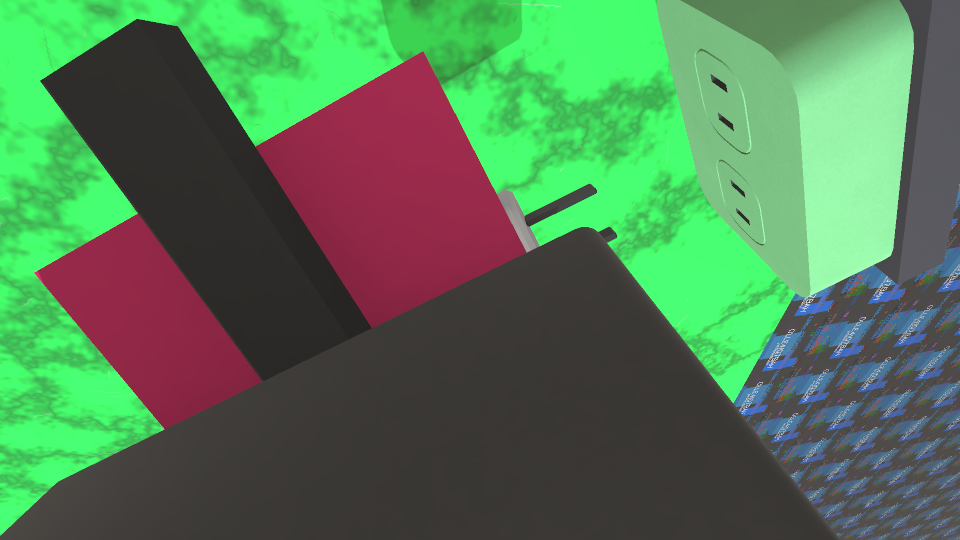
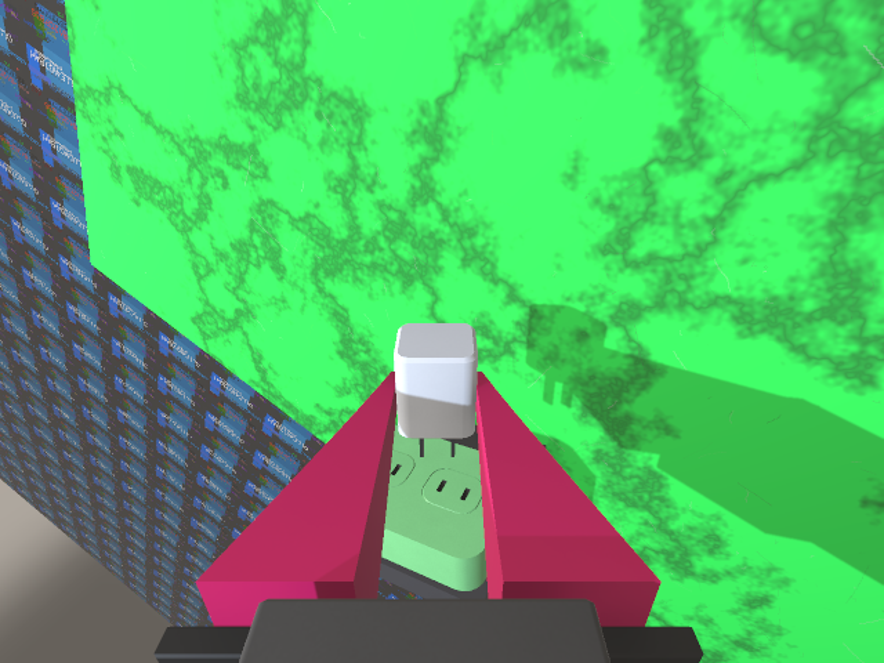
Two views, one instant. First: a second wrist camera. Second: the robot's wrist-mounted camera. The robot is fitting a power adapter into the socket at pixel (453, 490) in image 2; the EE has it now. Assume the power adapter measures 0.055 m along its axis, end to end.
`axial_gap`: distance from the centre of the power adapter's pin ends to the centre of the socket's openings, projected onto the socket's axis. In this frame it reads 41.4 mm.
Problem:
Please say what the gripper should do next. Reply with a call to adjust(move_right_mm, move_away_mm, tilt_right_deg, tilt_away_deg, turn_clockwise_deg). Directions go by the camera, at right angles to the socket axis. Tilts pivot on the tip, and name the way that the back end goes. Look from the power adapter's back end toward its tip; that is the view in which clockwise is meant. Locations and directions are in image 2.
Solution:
adjust(6.1, 15.6, -2, -1, 26)
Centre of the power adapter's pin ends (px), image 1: (604, 209)
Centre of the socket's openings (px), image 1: (722, 103)
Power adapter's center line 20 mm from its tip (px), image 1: (532, 245)
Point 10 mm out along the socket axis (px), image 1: (687, 122)
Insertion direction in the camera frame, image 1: [0.87, -0.48, -0.15]
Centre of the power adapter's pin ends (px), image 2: (437, 452)
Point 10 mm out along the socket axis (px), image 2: (452, 475)
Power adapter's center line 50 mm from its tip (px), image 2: (436, 350)
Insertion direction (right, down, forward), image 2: [0.04, 0.86, 0.51]
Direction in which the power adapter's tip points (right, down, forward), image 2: [0.00, 0.87, 0.49]
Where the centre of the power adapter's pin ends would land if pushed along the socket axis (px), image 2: (442, 518)
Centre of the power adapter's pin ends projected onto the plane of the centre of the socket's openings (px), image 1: (759, 125)
